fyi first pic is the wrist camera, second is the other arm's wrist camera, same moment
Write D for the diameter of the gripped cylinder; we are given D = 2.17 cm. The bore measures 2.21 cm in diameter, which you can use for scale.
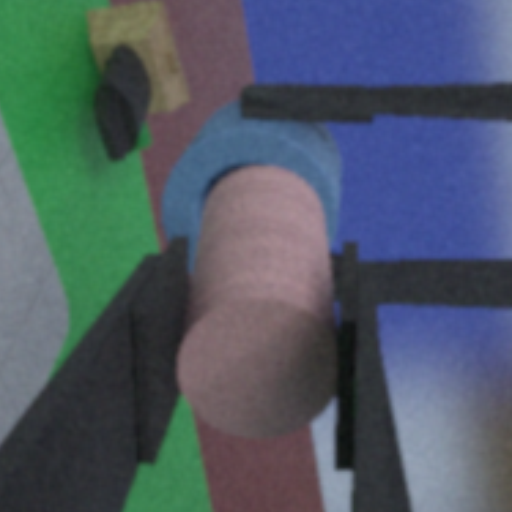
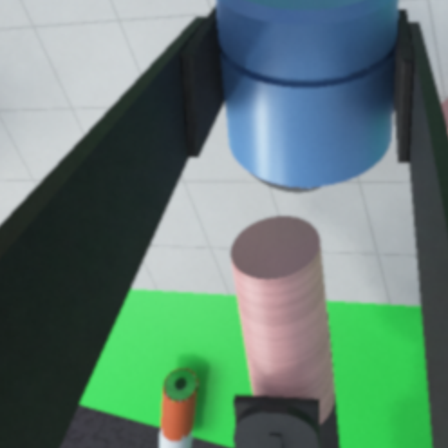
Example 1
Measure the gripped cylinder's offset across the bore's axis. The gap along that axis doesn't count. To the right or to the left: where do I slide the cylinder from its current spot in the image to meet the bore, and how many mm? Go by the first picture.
To the left, 3.0 mm
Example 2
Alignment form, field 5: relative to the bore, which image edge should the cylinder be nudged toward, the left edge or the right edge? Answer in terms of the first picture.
Left edge
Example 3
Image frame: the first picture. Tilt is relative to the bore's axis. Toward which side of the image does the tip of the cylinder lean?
Left
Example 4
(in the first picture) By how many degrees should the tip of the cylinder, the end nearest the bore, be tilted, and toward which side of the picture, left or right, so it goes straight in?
6° to the right
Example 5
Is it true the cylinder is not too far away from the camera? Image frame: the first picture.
Yes
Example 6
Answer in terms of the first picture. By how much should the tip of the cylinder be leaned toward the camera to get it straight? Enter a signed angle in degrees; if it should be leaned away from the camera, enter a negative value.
-3°
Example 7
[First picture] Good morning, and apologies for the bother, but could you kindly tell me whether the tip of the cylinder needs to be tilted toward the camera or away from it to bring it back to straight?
Away
